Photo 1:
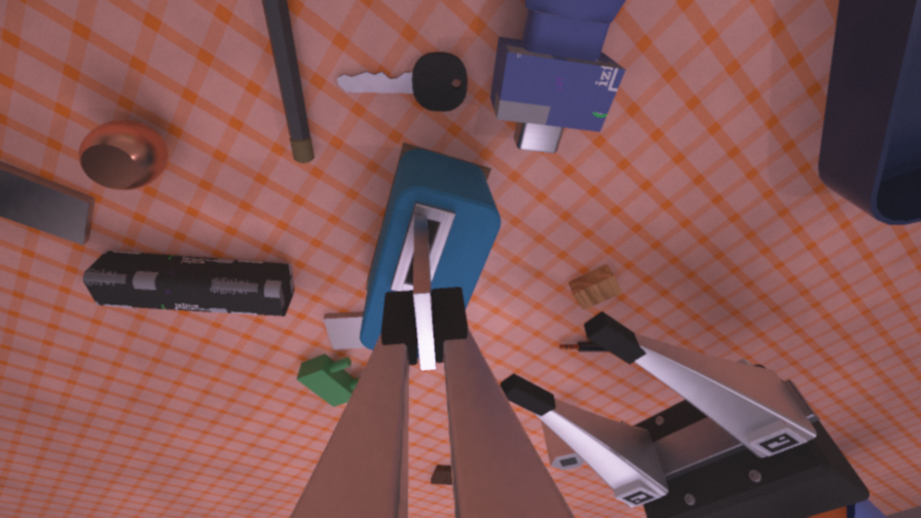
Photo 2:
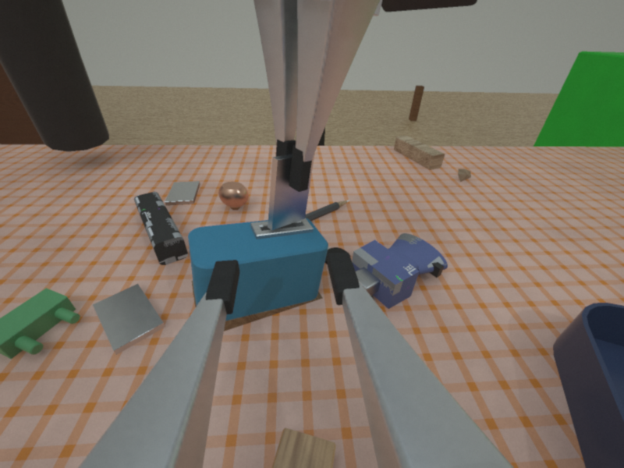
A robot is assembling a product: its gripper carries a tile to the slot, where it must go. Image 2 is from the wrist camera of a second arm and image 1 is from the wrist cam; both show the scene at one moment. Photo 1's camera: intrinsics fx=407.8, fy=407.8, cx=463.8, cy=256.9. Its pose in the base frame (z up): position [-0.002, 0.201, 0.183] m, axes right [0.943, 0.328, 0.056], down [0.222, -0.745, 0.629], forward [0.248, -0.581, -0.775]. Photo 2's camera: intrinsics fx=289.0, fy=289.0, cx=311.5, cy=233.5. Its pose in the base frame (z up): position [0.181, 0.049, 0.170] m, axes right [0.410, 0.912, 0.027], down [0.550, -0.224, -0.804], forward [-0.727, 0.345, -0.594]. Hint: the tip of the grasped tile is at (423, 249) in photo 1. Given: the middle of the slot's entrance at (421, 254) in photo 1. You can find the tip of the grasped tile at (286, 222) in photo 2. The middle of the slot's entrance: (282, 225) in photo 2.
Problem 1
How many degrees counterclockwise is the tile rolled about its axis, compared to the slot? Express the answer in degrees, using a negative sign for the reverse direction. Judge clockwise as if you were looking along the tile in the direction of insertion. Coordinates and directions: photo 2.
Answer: +19
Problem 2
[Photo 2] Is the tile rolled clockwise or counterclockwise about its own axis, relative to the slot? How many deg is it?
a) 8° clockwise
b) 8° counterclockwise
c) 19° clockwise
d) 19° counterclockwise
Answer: d
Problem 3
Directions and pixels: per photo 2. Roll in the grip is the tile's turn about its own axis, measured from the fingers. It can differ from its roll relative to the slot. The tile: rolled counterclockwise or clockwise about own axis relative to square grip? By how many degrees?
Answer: 0°
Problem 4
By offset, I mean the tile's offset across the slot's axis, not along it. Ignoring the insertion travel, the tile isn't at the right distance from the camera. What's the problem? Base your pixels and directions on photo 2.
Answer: It's too far from the camera.
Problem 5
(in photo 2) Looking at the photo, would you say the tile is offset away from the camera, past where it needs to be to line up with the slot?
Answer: Yes
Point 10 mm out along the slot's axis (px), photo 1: (421, 267)
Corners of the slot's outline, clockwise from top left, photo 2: (259, 225), (301, 221), (304, 225), (262, 230)
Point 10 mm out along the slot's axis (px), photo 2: (283, 213)
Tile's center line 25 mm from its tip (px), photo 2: (290, 190)
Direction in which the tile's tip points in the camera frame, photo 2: [-0.14, 0.83, 0.54]
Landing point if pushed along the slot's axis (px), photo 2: (286, 224)
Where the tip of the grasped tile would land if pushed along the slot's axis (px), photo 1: (423, 247)
